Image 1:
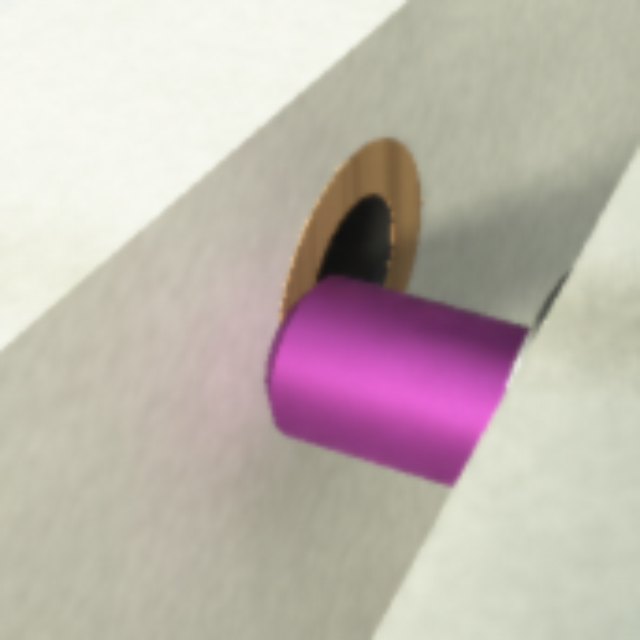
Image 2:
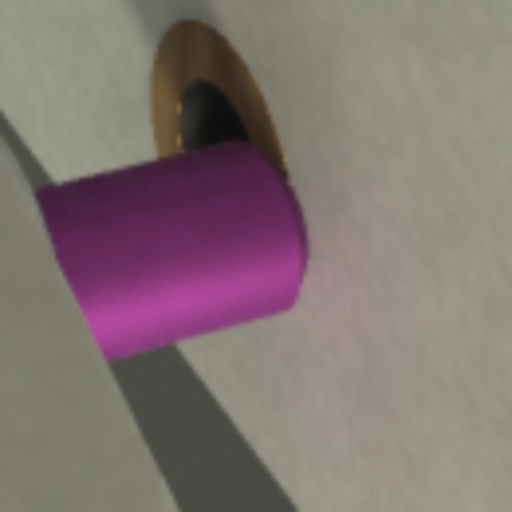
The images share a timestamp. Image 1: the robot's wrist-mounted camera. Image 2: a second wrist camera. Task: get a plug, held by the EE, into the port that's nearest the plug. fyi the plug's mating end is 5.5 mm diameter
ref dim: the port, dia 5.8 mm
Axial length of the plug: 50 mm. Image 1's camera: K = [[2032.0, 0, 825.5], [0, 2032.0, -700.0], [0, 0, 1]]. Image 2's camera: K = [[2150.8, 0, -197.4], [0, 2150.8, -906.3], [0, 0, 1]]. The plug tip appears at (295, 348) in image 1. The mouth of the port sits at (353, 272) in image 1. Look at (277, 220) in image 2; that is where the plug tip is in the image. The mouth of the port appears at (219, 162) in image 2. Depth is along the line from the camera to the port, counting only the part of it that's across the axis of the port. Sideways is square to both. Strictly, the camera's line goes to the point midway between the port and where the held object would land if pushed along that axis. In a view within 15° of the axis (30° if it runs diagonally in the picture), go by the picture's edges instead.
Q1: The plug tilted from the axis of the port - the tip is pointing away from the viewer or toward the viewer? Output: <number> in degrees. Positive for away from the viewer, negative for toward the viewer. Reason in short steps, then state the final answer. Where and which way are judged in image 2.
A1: If it were straight, the plug would be seen about 62° from end-on
It's seen about 62° from end-on
Its back end leans 62 - 62 = 0°
Answer: 0
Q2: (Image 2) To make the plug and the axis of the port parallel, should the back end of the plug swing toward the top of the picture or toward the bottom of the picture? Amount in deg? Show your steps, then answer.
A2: Tip at (277, 220)
10 mm back along its center line: (24, 285)
If it were straight, that would be at (24, 285)
The difference has a component of 0.0 px toward the top of the picture
At about 33.98 px/mm, that's 0.0 / 33.98 = 0.0 mm
Its back end leans asin(0.0 / 10) = 0° that way
Answer: 0°
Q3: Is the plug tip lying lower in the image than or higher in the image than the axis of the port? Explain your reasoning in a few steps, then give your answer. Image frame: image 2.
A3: Tip at (277, 220), port at (219, 162)
Gap along the axis ≈ 0.1 mm
Pushed straight in, it lands at (281, 219)
Its miss has a component of 70.3 px toward the bottom of the picture
Scale that way ≈ 31.37 px/mm
Offset = 70.3 / 31.37 = 2.2 mm
Answer: lower
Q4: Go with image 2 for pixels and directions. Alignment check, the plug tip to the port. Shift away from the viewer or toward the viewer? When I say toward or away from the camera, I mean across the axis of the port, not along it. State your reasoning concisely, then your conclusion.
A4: Image 2: tip at (277, 220), port at (219, 162)
Image 1: tip at (295, 348), port at (353, 272)
Let g be the gap along the axis, d the offset away from image 2's camera, and s the offset downward in image 2
s ≈ 2.2 mm
In image 2 it looks -1.4 mm out along the axis: 0.89 g + 0.46 d - 0.01 s = -1.4
In image 1 it looks 2.9 mm across the axis (down is positive): -0.98 d - 0.18 s = 2.9
Solving: g = 0.2 mm, d = -3.4 mm
Answer: away
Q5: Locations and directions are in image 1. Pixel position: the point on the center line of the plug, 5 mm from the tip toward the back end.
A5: (412, 383)
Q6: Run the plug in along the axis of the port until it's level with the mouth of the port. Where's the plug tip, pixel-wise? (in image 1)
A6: (292, 347)
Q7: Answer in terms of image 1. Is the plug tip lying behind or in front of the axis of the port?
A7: in front
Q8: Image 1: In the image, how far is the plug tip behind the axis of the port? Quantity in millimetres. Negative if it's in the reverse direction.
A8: -2.8
